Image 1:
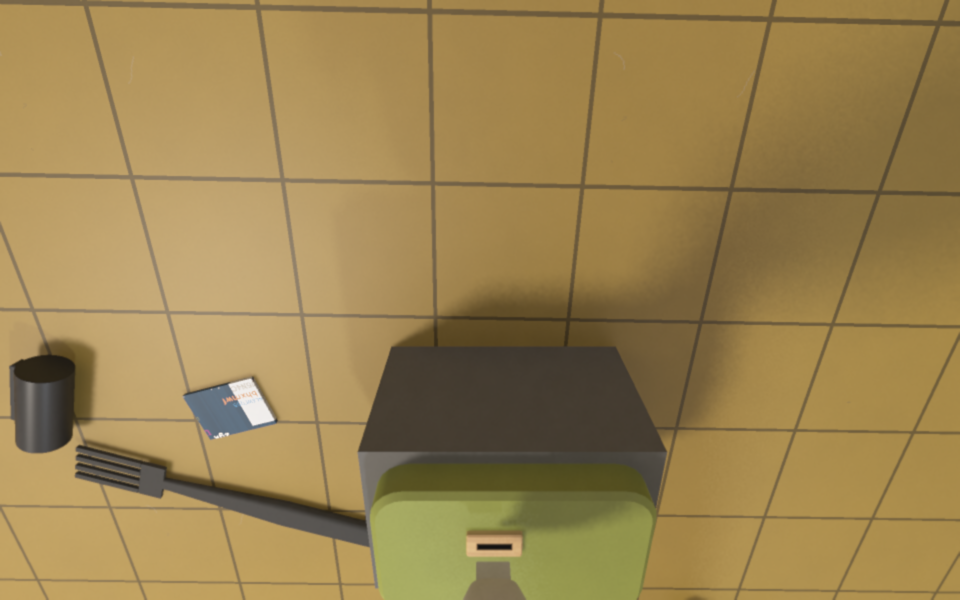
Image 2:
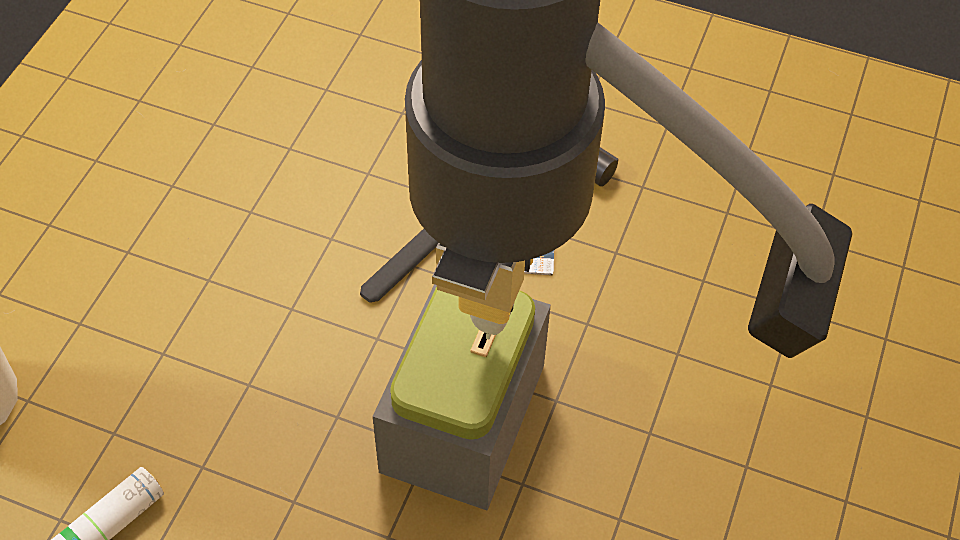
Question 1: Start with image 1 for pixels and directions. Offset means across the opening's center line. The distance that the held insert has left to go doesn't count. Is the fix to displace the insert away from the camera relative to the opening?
Yes
